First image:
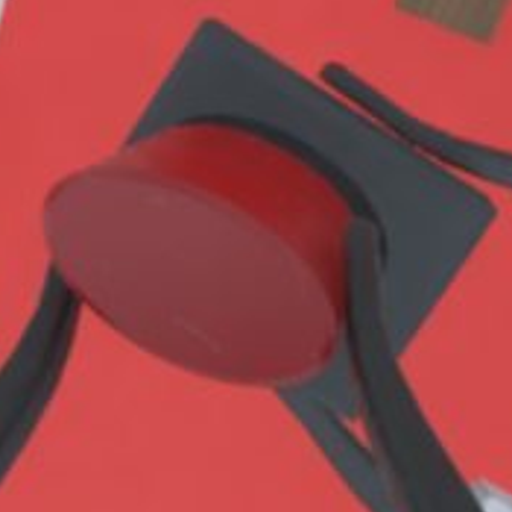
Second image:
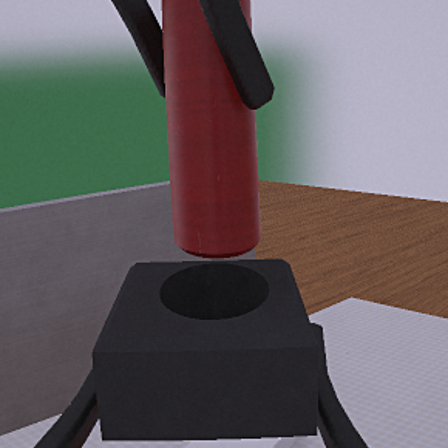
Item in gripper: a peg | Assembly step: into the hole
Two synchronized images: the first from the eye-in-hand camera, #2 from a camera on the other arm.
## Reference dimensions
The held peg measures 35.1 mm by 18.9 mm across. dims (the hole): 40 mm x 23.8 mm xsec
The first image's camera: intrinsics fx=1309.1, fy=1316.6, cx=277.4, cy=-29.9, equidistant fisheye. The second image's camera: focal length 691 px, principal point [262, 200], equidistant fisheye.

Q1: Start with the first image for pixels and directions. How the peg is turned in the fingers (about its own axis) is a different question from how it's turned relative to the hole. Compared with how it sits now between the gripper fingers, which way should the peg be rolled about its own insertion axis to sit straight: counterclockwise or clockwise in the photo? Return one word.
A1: counterclockwise
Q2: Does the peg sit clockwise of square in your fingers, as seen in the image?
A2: Yes
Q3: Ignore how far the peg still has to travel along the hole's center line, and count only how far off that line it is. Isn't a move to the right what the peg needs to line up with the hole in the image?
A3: Yes
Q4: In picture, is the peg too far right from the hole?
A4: No
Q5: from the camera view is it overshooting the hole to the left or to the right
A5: to the left
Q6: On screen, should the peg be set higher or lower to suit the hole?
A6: lower
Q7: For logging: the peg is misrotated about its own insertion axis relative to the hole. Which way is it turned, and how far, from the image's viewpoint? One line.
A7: counterclockwise 4 degrees
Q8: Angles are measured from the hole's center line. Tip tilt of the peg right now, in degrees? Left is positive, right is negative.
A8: -3°
